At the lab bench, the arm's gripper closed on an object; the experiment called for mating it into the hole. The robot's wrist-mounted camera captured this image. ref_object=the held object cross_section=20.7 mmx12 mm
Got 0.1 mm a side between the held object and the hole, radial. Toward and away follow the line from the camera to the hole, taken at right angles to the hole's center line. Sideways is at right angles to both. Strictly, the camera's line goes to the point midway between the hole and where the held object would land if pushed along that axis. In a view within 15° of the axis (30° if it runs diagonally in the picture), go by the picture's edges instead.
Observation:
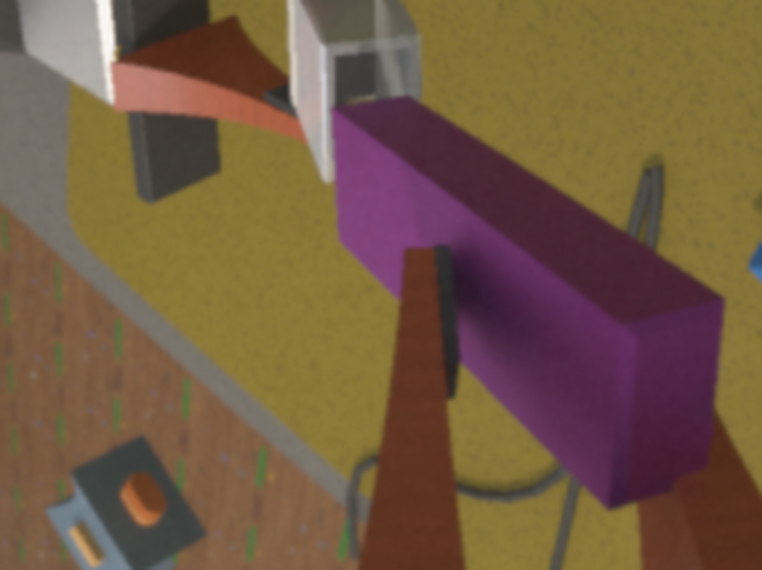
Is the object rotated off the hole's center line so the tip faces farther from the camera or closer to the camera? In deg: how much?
8 degrees farther

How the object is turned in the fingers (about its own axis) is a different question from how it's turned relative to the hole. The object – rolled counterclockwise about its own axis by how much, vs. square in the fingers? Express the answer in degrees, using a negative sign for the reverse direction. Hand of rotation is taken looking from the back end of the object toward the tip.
2

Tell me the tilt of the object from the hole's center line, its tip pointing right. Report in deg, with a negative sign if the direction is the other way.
-13

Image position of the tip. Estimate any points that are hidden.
[370, 166]

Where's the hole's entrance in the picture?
[372, 111]

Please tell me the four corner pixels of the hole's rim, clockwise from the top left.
[333, 55], [411, 47], [408, 163], [335, 172]

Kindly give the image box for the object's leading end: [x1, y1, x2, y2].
[335, 101, 402, 229]

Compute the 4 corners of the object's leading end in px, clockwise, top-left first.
[335, 111], [397, 101], [402, 218], [342, 229]

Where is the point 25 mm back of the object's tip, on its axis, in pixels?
[442, 223]

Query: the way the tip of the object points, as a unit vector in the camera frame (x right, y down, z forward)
[-0.35, -0.40, 0.85]

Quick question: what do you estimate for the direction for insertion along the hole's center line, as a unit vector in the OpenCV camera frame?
[-0.21, -0.60, 0.77]

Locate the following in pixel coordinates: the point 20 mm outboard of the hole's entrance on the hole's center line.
[405, 176]

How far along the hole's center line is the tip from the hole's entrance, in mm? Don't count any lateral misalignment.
14.7 mm

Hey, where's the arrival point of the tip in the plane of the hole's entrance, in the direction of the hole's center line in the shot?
[348, 118]

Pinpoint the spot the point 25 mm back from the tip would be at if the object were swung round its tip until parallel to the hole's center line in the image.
[414, 263]
